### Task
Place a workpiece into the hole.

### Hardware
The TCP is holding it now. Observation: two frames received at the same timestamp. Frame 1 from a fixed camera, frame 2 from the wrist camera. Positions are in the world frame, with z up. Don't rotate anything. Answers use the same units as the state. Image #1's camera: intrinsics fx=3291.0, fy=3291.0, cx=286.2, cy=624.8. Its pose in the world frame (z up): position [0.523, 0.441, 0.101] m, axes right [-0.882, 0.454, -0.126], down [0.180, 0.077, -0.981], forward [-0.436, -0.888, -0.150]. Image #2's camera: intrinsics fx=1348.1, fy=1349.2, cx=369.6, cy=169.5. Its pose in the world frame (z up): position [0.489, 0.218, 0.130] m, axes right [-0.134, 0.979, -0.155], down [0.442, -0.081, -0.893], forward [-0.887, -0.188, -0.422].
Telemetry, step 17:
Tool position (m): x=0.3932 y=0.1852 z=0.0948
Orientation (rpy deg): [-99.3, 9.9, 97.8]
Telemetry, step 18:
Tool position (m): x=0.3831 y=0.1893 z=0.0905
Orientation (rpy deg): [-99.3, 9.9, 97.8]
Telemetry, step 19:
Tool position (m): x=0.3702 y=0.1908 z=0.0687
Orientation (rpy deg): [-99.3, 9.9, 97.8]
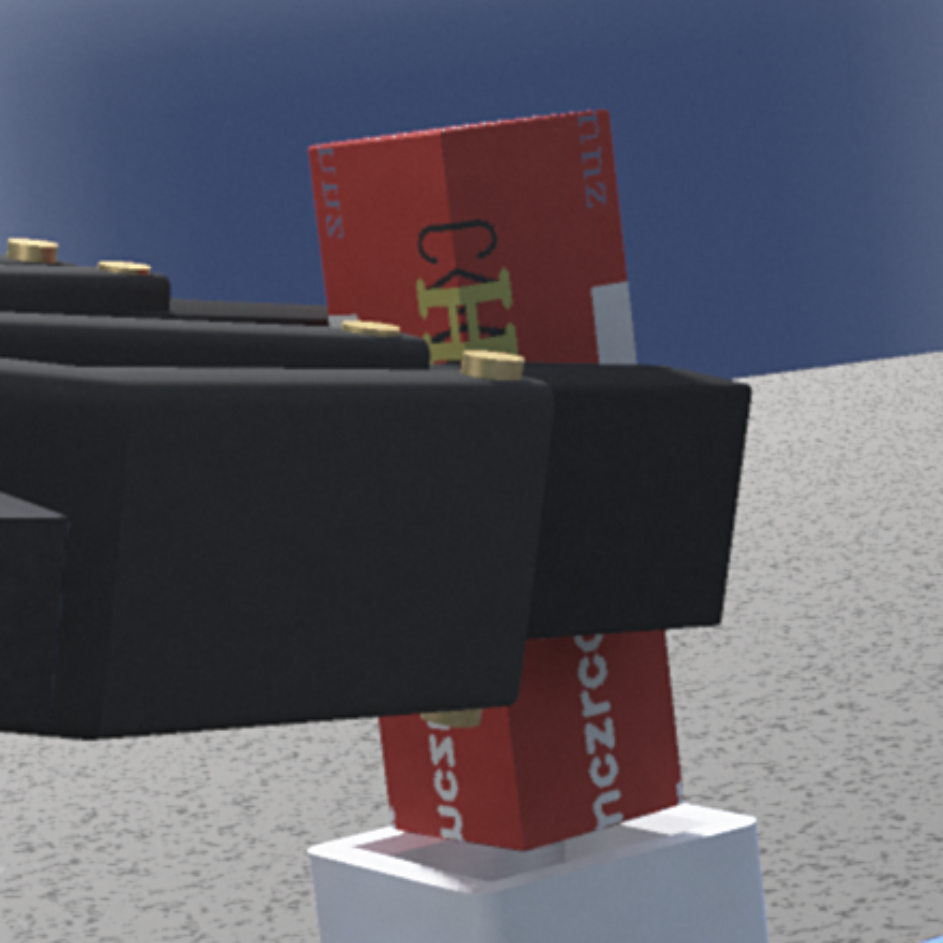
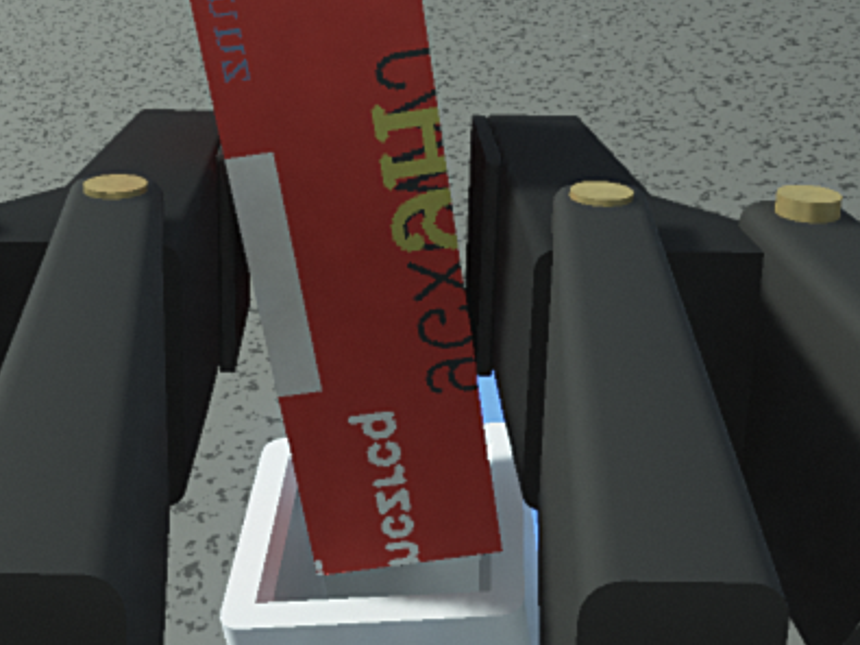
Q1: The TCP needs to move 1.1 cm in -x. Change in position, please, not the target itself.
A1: x=-0.0110 y=0.0000 z=0.0000
